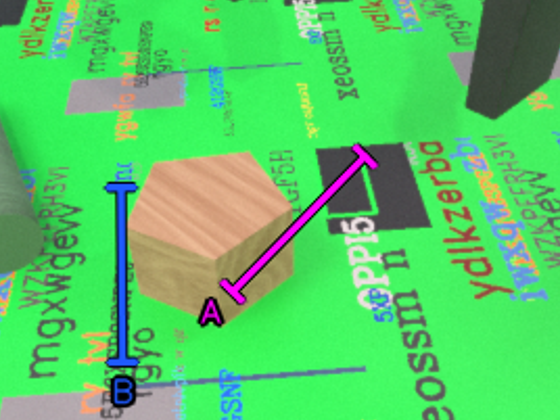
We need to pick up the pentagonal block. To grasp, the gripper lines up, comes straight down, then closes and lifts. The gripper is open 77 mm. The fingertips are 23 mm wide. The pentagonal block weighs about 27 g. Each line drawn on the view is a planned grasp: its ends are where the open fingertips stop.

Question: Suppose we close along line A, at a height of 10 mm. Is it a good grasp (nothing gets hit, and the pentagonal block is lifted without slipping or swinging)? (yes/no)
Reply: no
